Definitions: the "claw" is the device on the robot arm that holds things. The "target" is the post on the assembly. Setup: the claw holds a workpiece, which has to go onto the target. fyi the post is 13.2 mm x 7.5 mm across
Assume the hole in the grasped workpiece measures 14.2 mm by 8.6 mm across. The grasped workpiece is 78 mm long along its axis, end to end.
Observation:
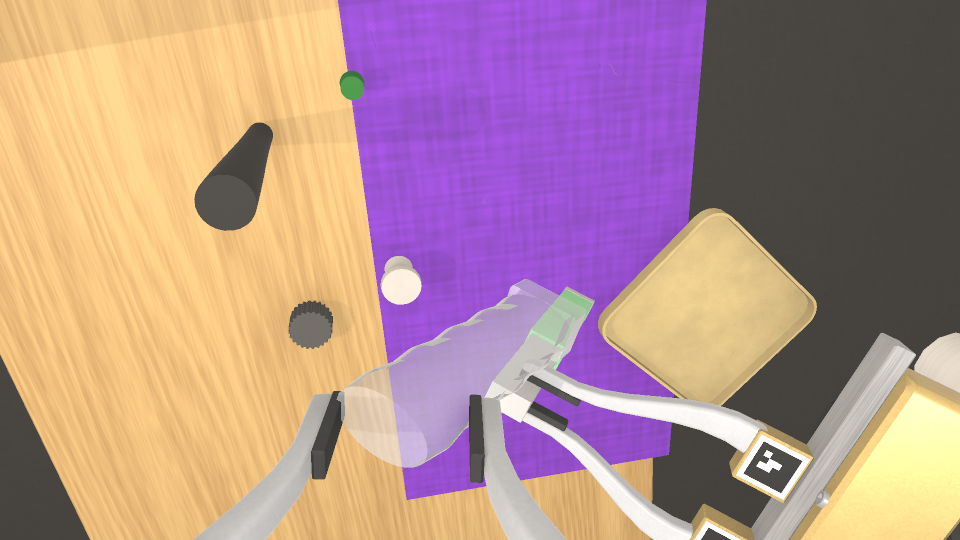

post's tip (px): [506, 402]
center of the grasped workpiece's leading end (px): [547, 315]
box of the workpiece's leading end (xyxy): [508, 277, 587, 353]
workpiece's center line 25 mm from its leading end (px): [508, 341]
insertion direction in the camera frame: [0.28, -0.17, 0.94]
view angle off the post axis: 25°
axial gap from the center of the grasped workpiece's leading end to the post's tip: 5.0 mm
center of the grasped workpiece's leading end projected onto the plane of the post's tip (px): [550, 311]
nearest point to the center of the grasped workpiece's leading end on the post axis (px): [502, 407]
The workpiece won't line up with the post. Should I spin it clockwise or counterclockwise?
Spin it 3° clockwise.
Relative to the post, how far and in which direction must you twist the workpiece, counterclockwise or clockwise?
Twist it 3° clockwise.
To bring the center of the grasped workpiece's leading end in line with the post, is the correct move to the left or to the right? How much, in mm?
12.9 mm left
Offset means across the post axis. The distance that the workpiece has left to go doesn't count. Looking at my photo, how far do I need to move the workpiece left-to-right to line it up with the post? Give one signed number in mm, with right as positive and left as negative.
-12.9 mm
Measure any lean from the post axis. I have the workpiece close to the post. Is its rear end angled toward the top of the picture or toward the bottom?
Bottom
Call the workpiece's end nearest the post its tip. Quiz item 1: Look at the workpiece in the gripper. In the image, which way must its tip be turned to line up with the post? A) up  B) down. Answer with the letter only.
B
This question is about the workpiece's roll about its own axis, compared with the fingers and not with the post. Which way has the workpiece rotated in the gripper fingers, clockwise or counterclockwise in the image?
Clockwise
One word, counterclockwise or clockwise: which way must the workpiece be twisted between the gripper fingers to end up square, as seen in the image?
counterclockwise
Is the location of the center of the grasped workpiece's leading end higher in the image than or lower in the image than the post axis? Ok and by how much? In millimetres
29.1 mm higher
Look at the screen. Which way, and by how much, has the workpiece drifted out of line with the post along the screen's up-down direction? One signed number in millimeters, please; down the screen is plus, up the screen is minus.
-29.1 mm
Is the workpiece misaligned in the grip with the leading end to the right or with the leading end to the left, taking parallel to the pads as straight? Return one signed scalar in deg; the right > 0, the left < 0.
30
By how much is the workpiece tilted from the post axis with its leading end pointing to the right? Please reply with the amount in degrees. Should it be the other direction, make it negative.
12
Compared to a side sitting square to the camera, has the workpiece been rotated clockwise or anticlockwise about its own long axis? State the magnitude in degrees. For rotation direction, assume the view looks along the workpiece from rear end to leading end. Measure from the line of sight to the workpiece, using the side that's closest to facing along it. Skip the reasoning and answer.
31° anticlockwise
